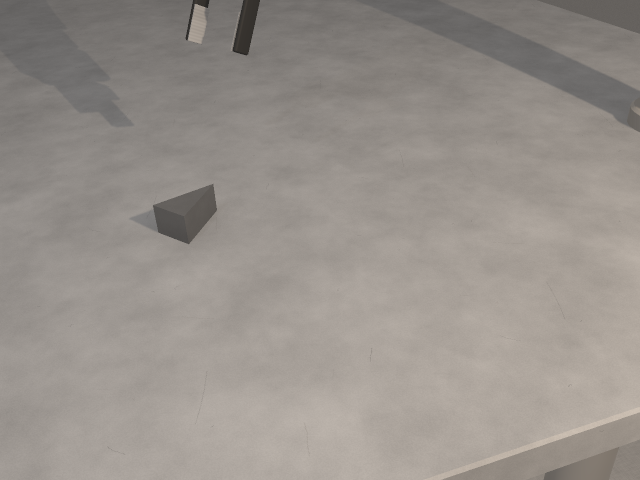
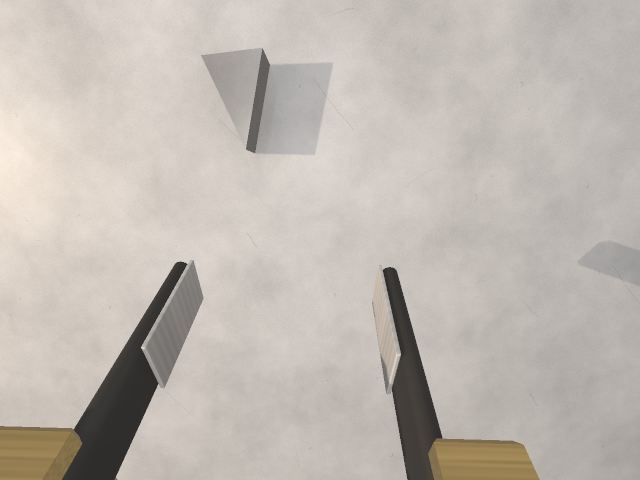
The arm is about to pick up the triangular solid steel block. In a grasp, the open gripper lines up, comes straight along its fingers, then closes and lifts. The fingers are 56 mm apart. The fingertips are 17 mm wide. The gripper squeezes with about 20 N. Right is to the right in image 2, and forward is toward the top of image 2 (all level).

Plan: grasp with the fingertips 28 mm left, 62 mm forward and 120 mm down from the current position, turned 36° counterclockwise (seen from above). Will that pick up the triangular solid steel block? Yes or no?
Yes
